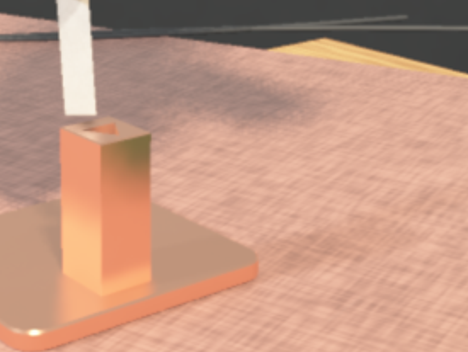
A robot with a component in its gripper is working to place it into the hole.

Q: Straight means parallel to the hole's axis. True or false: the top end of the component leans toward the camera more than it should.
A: False

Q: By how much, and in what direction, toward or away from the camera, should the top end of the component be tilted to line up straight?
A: 6° toward the camera

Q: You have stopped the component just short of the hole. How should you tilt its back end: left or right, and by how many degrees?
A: Right, 3°

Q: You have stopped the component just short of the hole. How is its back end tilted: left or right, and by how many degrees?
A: Left, 3°

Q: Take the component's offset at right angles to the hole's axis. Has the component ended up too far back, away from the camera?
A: Yes

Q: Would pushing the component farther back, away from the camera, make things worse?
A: Yes

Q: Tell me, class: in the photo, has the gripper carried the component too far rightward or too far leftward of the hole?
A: It has carried it too far leftward.

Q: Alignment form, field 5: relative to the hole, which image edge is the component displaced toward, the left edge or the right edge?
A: Left edge

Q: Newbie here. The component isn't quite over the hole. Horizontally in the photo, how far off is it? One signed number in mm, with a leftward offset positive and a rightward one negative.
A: +5 mm
